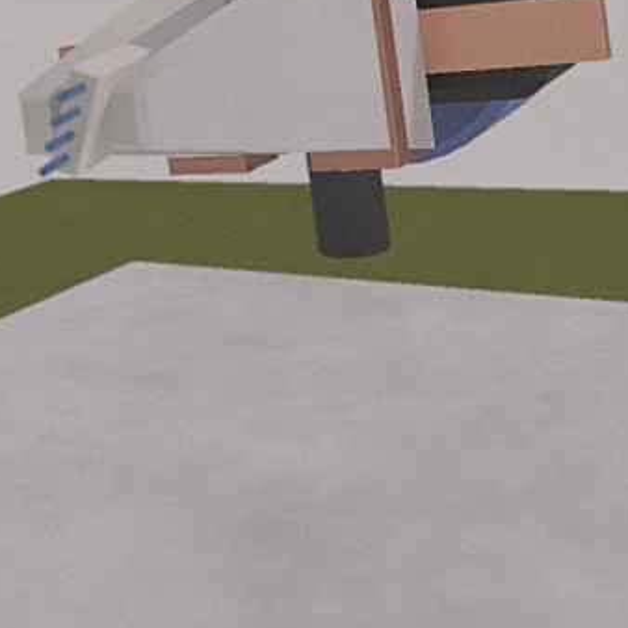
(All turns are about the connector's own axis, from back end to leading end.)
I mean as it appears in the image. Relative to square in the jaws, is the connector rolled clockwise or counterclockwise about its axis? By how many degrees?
24 degrees clockwise
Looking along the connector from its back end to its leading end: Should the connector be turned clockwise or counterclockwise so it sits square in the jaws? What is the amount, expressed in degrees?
24 degrees clockwise
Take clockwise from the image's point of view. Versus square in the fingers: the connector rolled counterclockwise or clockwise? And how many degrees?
24 degrees clockwise
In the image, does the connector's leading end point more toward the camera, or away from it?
toward
